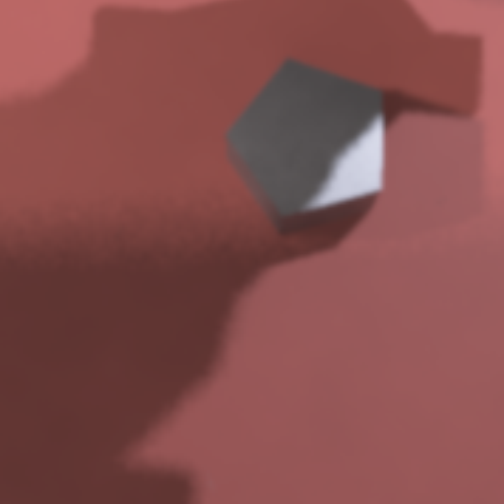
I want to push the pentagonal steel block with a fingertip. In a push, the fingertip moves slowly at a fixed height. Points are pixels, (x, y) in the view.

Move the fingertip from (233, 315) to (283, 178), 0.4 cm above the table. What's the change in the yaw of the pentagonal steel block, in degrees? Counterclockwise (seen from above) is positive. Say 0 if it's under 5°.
0
